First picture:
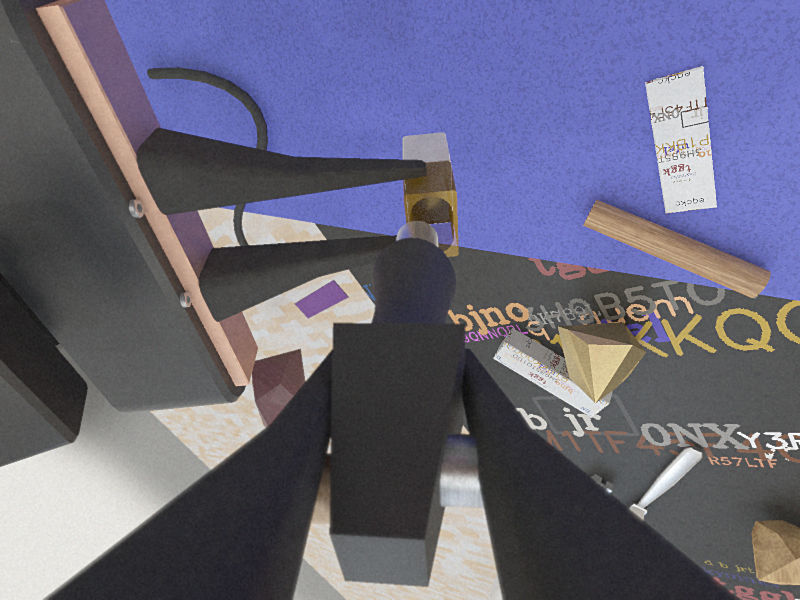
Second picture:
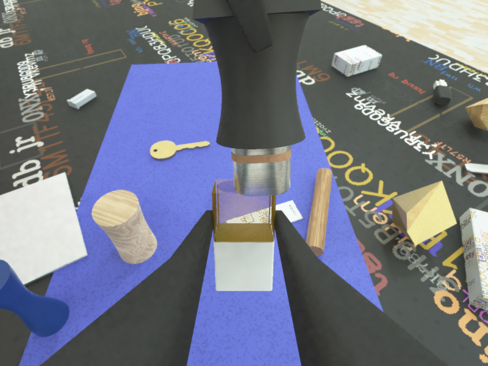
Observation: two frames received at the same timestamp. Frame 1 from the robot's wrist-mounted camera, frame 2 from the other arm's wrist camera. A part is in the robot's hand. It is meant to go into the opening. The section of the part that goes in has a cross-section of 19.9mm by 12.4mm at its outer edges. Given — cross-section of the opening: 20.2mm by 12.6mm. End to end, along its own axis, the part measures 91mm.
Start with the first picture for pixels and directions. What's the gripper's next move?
Swing the part's back end 5° to the right and 3° away from the viewer, pivoting on its tip. Move the part 4.7 mm to the right and 6.5 mm toward the viewer. Then push it straight in.
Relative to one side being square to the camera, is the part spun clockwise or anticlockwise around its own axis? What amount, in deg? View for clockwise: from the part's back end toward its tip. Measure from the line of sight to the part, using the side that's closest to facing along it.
8° anticlockwise
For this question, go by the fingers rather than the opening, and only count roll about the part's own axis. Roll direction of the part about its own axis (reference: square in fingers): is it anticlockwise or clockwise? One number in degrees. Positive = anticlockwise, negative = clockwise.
5
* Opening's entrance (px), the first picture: (432, 227)
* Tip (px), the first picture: (418, 248)
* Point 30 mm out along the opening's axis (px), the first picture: (438, 292)
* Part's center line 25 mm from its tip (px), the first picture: (412, 298)
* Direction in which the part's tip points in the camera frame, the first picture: [0.09, -0.62, 0.78]
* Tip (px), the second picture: (262, 188)
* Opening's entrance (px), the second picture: (243, 186)
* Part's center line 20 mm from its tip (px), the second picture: (260, 133)
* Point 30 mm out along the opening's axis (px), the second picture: (243, 102)
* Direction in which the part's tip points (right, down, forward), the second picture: [0.06, 0.90, 0.43]
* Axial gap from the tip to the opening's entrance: 1.0 mm
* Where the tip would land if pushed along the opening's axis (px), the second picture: (262, 190)
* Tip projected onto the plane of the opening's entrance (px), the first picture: (418, 246)
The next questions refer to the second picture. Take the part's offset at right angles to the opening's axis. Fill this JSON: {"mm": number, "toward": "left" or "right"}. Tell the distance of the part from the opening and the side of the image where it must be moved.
{"mm": 6.7, "toward": "left"}
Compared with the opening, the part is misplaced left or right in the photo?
Right
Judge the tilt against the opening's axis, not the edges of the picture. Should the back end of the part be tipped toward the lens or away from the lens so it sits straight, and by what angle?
Away from the lens, 5°
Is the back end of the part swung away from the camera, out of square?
No
